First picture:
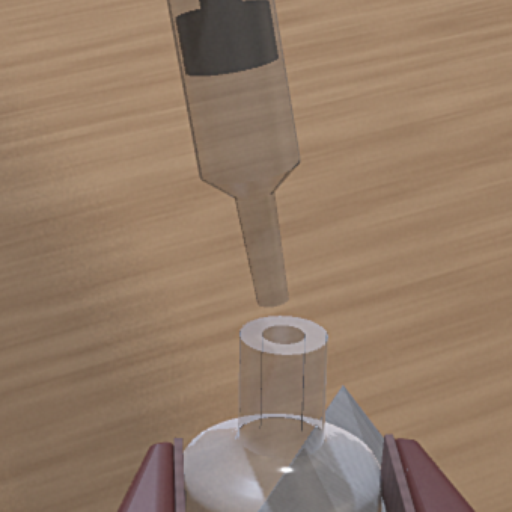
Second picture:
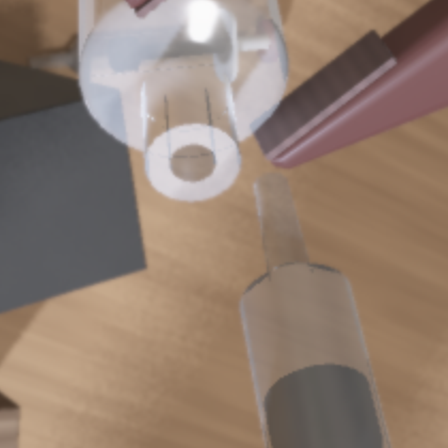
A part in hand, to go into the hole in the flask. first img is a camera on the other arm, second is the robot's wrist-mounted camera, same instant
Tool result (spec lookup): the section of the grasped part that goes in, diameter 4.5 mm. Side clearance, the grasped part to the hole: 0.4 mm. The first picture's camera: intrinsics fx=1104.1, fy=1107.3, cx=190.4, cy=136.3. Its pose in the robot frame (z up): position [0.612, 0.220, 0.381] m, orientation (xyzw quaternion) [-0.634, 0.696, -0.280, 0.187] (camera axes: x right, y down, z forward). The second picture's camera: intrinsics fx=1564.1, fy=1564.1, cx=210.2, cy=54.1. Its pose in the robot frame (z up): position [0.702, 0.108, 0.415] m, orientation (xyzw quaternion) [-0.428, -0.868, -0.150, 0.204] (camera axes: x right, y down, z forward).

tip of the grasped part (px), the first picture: (273, 300)
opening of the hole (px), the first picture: (283, 334)
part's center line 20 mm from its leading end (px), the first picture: (243, 128)
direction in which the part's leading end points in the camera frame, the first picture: [0.18, 0.96, 0.22]
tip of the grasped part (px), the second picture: (270, 183)
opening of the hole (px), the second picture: (192, 163)
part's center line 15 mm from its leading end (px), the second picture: (294, 295)
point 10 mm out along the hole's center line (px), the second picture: (198, 220)
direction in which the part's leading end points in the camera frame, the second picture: [-0.13, -0.68, 0.73]
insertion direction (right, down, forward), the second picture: [-0.07, -0.54, 0.84]
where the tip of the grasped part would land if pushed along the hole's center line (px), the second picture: (263, 139)
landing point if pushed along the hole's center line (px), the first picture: (271, 365)

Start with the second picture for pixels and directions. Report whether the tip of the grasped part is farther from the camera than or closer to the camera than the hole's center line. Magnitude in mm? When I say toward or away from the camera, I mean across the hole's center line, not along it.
2.0 mm closer

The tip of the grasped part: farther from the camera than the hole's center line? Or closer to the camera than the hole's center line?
closer

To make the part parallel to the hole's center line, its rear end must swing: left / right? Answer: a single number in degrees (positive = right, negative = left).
-2.7

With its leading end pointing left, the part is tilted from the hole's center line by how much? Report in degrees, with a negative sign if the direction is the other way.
2.7

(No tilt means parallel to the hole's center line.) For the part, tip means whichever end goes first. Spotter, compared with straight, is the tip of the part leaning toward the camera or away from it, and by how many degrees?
Toward the camera, 10.4°

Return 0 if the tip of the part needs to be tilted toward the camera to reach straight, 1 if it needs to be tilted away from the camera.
1

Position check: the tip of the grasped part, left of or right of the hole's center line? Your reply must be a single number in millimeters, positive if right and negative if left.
8.1

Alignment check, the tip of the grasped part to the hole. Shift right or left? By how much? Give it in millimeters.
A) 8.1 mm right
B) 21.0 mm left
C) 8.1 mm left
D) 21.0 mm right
C
